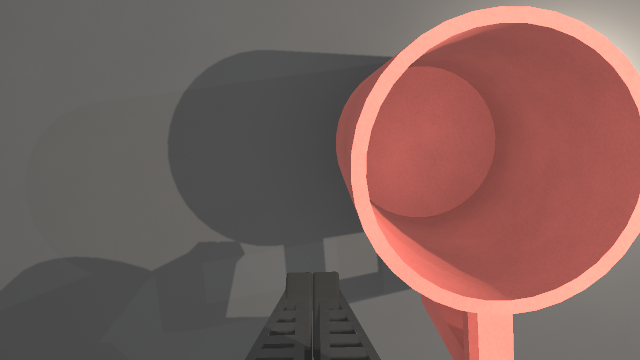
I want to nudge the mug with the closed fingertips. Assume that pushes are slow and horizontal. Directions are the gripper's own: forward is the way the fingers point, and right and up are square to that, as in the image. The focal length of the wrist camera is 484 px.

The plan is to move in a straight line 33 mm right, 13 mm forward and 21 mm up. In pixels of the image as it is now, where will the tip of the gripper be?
(416, 200)

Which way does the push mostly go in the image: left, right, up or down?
right

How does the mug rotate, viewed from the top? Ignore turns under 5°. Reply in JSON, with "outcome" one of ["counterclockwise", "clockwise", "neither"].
{"outcome": "neither"}
